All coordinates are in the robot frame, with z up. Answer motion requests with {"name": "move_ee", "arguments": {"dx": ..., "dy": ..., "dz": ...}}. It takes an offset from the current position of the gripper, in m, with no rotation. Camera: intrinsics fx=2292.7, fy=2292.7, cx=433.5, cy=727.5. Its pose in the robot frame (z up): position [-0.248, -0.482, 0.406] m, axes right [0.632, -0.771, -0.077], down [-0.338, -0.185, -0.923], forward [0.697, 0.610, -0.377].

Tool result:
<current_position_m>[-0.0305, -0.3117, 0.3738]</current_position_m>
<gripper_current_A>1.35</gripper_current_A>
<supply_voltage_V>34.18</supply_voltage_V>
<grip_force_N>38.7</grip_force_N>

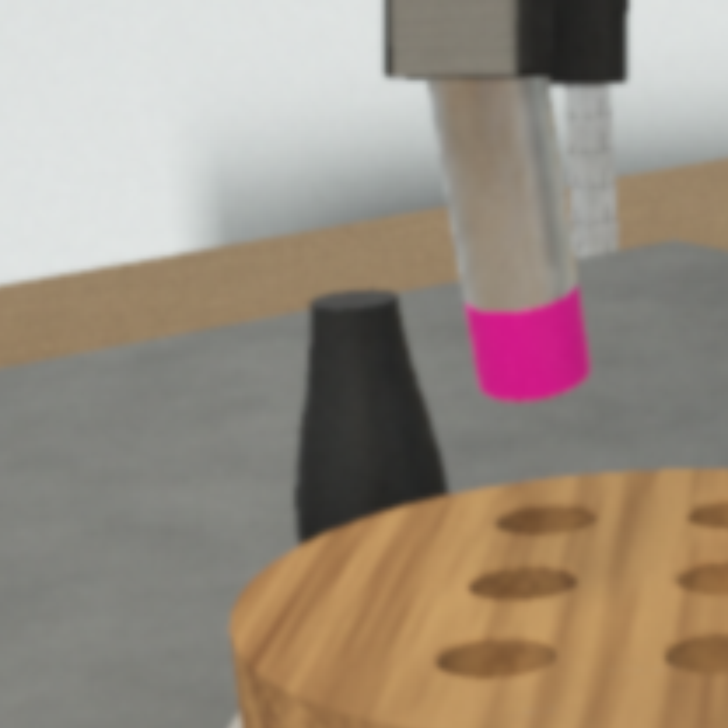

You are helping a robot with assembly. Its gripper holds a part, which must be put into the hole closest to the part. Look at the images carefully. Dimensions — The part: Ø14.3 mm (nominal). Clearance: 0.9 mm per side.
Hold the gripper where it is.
{"name": "move_ee", "arguments": {"dx": 0.0000, "dy": 0.0000, "dz": 0.0000}}
